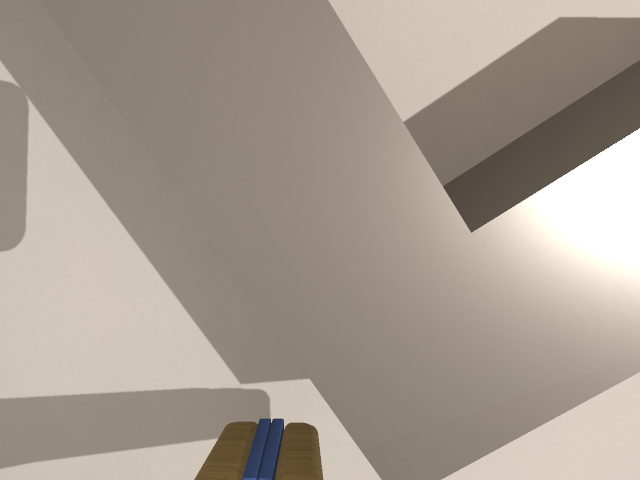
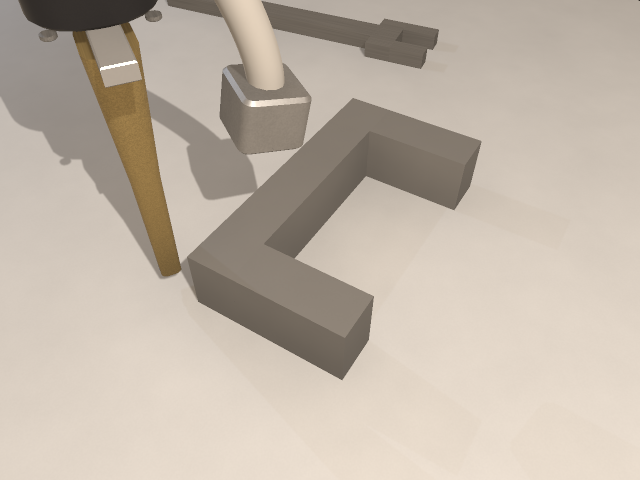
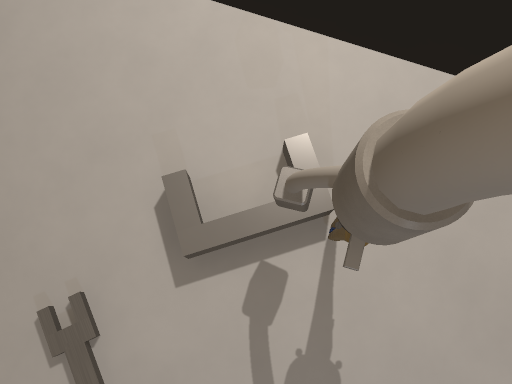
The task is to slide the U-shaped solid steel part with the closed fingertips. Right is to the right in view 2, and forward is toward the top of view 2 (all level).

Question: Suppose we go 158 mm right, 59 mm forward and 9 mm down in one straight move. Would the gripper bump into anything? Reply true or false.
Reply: true
